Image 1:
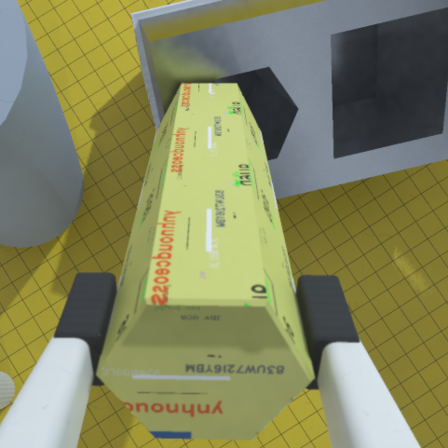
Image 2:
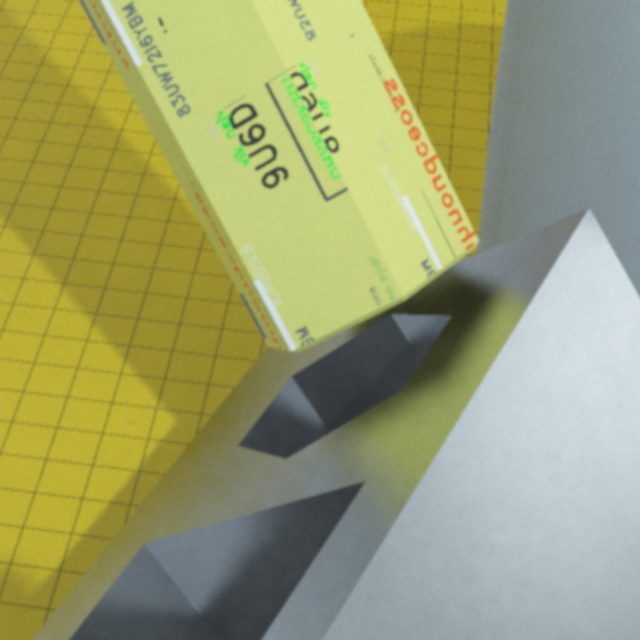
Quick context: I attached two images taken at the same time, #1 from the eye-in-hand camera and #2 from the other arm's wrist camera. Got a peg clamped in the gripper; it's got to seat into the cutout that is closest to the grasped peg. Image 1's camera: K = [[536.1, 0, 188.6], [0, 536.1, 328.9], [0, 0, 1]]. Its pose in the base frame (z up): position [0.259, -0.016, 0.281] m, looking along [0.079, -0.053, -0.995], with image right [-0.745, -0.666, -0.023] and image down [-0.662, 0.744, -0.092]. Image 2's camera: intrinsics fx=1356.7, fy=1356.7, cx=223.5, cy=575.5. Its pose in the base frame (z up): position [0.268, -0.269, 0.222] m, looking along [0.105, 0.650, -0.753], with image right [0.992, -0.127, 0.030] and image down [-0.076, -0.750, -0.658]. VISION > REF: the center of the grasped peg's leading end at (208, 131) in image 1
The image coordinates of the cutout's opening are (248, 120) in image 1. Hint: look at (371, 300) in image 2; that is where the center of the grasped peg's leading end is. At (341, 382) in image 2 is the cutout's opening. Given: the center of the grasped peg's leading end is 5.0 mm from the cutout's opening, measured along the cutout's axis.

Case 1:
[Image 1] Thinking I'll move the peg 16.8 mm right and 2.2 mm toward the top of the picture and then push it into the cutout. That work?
Not yet. Tilt the peg's rear end 10 degrees right and 3 degrees toward the top of the picture, pivoting on its leading end. Roll it 10 degrees counterclockwise, as seen from its rear end. Then make that move, and guide it straight in.
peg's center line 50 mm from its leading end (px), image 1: (207, 184)
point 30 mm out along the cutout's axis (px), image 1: (267, 143)
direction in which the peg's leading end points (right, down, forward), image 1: [0.03, -0.62, 0.78]
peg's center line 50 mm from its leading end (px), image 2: (226, 20)
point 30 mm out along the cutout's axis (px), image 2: (237, 229)
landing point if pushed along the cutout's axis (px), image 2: (387, 324)
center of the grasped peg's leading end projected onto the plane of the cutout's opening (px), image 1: (206, 127)
